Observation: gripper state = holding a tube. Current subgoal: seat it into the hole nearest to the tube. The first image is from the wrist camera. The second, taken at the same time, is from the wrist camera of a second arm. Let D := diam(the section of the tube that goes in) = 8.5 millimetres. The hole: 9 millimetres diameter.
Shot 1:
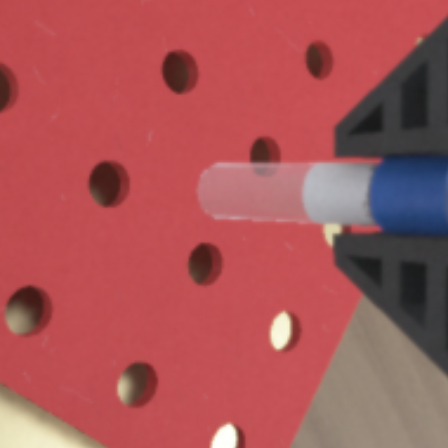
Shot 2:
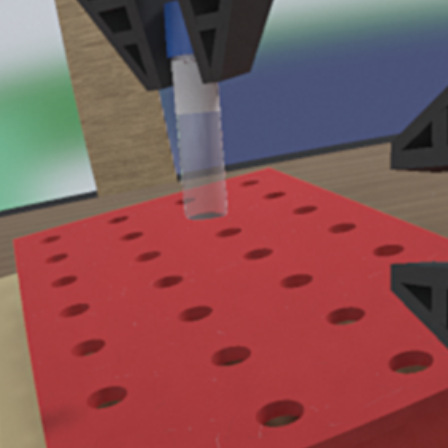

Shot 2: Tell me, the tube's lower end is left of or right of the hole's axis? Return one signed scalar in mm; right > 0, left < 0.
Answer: 1.5
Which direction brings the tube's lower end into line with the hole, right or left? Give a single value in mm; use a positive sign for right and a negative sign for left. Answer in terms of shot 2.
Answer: -1.5
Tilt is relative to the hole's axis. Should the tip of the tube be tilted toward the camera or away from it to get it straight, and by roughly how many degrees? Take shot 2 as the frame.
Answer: Away from the camera, 7°
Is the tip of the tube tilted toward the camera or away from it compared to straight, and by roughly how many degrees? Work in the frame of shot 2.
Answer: Toward the camera, 7°
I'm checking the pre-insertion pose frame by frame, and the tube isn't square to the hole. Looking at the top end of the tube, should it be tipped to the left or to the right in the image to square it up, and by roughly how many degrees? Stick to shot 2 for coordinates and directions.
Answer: To the left, about 7°
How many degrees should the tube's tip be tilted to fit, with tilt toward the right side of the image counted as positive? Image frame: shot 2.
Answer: 7°
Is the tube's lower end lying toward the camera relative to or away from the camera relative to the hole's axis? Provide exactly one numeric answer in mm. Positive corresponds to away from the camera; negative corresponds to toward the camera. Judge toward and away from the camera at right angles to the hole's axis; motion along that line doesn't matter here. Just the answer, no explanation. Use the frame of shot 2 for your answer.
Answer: -0.4
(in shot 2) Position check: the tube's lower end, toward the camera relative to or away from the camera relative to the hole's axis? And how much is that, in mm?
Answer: toward, 0.4 mm
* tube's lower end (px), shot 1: (214, 191)
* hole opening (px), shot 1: (109, 184)
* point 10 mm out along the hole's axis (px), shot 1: (138, 183)
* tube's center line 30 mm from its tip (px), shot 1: (378, 194)
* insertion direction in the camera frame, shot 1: [-0.62, -0.02, 0.79]
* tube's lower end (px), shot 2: (206, 216)
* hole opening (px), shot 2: (230, 355)
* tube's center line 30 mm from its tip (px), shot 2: (194, 65)
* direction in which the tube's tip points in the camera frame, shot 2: [0.07, 0.98, 0.18]
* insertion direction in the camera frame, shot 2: [0.17, 0.94, 0.31]
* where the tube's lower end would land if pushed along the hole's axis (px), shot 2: (237, 355)
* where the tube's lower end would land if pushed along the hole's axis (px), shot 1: (113, 191)
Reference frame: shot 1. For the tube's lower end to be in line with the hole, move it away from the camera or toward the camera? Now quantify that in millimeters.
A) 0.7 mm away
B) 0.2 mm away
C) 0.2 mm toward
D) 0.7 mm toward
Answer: D
